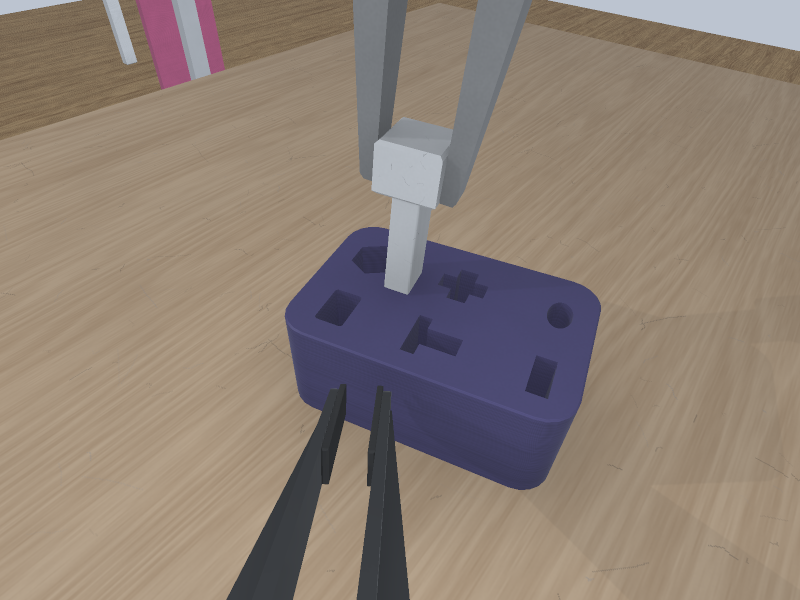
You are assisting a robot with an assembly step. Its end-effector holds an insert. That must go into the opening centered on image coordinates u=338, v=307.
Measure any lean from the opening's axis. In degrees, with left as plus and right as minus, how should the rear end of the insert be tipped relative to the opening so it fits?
+3.5°
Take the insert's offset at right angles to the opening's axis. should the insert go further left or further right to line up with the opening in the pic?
further left
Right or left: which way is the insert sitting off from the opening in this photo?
right
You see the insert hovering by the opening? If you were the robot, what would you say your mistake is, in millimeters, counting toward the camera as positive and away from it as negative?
-12 mm
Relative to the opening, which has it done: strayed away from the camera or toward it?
away
